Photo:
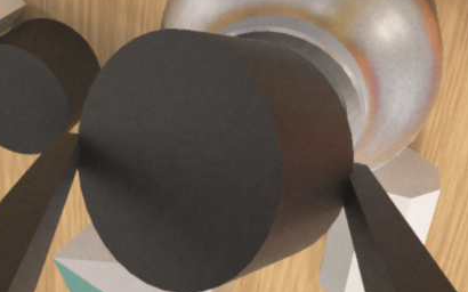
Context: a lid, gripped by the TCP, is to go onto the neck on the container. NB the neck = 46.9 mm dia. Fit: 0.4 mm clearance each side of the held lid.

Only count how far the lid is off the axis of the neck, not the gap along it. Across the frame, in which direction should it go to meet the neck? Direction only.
right
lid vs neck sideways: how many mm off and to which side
1.5 mm, left
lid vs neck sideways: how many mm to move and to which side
1.5 mm, right
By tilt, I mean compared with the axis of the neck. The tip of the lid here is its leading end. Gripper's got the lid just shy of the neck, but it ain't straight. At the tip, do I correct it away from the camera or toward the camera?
Toward
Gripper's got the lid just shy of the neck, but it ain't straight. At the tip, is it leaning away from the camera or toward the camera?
Away
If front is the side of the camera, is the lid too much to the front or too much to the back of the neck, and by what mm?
Too much to the back, 1.6 mm.
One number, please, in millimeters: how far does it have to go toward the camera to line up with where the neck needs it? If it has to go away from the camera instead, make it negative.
+1.6 mm
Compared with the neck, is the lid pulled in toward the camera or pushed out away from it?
Pushed out
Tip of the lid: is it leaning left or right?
Right.
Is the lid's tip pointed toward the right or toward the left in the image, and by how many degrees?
Toward the right, 26°
